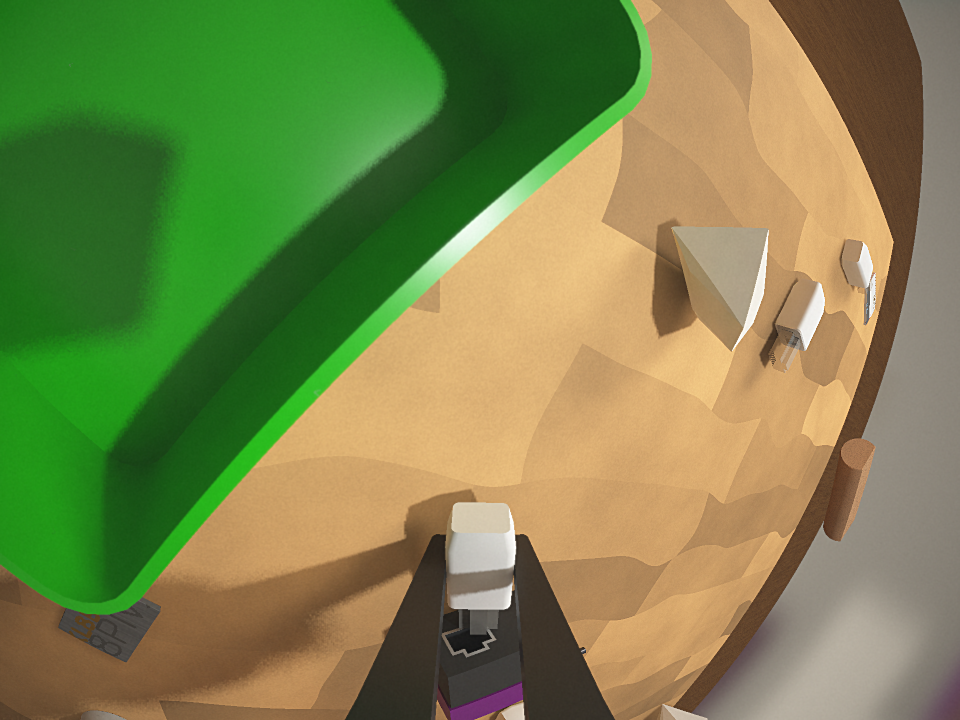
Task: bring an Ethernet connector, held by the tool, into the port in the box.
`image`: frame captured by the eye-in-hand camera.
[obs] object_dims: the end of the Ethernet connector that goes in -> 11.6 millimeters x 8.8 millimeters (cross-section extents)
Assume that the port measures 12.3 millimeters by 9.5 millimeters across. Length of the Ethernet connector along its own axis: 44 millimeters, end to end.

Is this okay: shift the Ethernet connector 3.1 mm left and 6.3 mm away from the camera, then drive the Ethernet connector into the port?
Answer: No. That move goes the wrong way. Swing the Ethernet connector's back end 2° away from the camera, pivoting on its tip. Roll it 26° counterclockwise, as seen from its back end. Move the Ethernet connector 3.1 mm left and 6.3 mm toward the camera. Then guide it straight in.
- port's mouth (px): [468, 637]
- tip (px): [478, 620]
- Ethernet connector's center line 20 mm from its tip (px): [479, 580]
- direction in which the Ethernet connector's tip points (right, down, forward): [-0.02, 0.93, 0.36]
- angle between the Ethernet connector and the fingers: 88°
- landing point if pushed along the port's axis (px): [478, 621]
